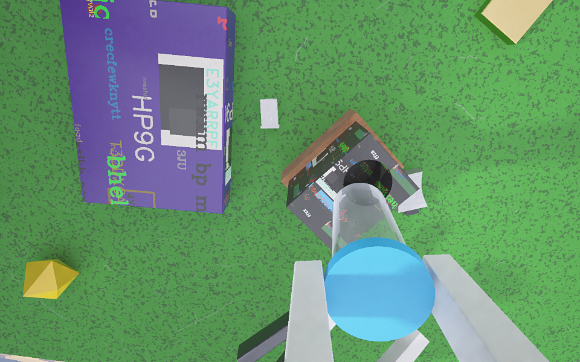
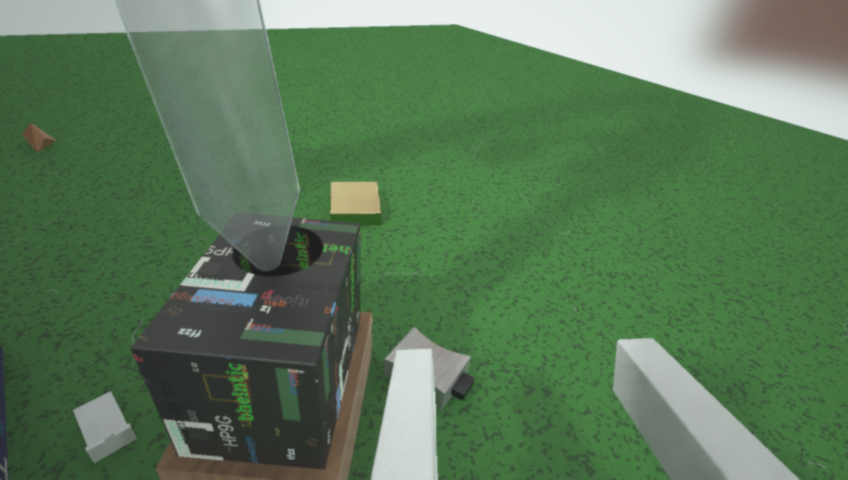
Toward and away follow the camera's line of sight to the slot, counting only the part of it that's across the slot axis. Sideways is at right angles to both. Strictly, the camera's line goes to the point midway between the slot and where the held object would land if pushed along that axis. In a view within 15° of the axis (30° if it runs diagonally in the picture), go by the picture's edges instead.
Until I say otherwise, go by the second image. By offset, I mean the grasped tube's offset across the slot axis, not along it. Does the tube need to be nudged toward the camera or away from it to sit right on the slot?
Away from it
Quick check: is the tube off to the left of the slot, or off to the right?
It's off to the left.
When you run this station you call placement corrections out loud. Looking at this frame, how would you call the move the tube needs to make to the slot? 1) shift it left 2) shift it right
2
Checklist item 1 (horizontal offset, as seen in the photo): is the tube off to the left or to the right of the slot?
Left
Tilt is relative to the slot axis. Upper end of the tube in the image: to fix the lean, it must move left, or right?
right
